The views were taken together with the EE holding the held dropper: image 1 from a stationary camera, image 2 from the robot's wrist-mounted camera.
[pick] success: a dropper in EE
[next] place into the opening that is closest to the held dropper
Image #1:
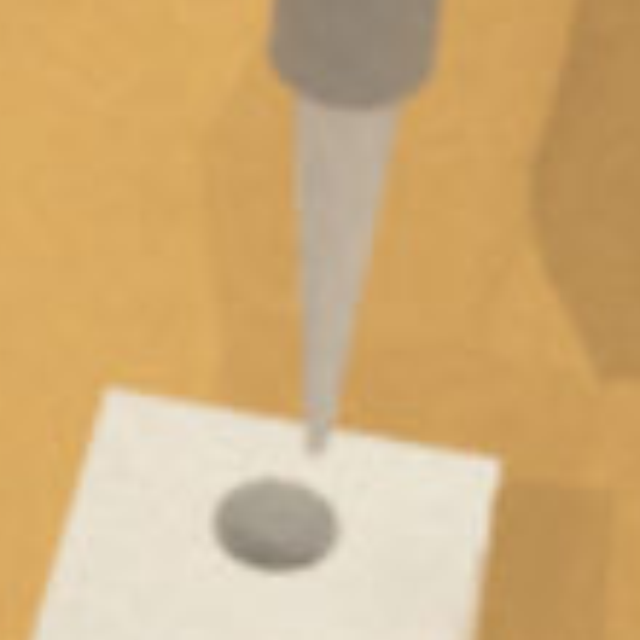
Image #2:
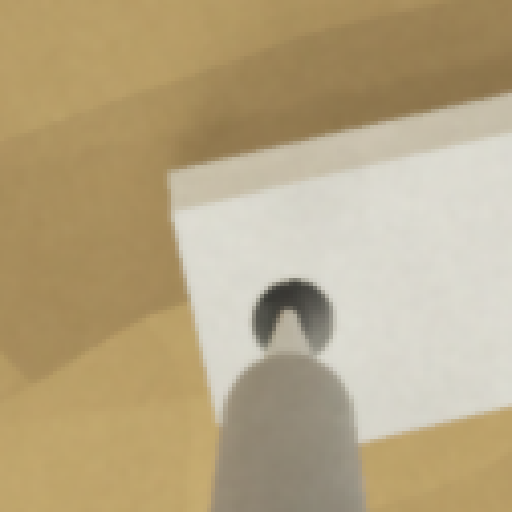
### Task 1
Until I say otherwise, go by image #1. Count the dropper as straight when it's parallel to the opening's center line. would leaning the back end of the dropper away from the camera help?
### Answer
no
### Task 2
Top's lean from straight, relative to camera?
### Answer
5° away from the camera.
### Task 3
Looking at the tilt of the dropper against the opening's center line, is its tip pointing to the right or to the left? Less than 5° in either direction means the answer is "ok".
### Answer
ok
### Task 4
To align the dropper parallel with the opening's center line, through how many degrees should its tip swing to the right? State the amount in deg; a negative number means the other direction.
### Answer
-1
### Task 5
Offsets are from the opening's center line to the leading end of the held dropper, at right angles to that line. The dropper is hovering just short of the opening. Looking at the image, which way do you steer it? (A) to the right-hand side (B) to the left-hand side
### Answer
B
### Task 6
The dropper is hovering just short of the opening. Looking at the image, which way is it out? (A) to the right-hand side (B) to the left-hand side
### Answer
A
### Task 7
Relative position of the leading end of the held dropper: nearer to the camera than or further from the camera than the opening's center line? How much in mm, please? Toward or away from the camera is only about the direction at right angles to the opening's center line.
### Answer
further, 0.4 mm
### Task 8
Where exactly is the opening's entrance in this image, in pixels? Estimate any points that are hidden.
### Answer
[275, 525]
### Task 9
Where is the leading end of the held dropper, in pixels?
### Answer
[316, 449]
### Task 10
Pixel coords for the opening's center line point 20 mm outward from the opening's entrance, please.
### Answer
[295, 326]
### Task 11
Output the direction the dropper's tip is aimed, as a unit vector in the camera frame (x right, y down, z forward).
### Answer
[0.02, 0.74, 0.67]
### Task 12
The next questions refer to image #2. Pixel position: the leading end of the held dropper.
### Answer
[288, 317]
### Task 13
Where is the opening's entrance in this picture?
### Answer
[293, 321]
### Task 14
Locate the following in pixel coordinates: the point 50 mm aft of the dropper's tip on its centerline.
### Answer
[288, 481]
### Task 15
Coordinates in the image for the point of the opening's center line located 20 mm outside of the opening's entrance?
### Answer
[310, 364]
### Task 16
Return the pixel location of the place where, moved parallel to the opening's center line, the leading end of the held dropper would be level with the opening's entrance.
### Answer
[282, 302]
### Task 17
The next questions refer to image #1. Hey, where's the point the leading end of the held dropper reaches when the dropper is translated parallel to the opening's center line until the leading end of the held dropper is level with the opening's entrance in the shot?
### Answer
[308, 524]
